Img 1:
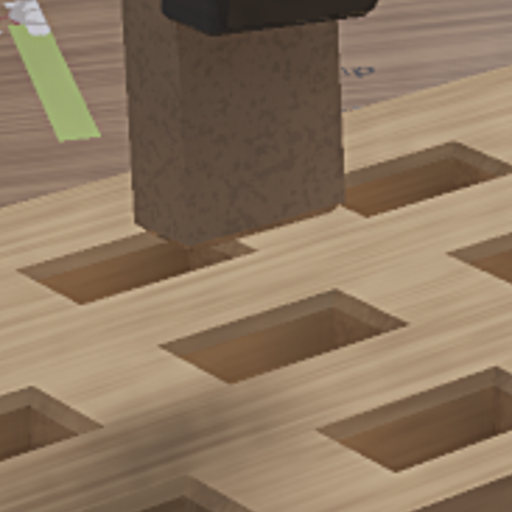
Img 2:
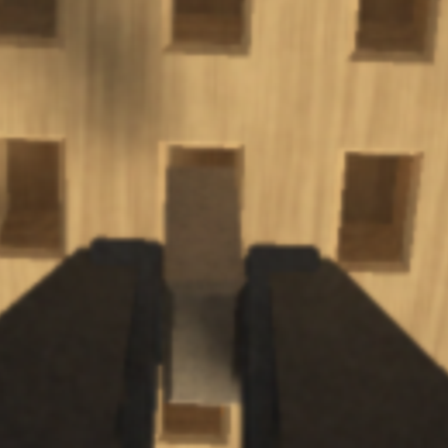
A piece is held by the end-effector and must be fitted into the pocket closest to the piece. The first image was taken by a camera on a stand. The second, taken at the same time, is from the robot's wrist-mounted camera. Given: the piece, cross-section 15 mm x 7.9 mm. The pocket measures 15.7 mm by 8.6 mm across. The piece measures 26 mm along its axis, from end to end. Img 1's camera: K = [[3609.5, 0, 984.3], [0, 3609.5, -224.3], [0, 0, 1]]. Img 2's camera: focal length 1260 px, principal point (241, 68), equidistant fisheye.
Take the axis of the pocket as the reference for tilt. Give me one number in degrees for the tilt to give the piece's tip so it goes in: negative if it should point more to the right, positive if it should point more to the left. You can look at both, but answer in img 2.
-2°

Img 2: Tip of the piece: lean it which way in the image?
Right

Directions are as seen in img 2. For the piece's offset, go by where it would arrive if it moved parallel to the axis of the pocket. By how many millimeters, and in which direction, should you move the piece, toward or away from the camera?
3.8 mm away from the camera

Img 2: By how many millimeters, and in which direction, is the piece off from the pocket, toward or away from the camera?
3.8 mm toward the camera
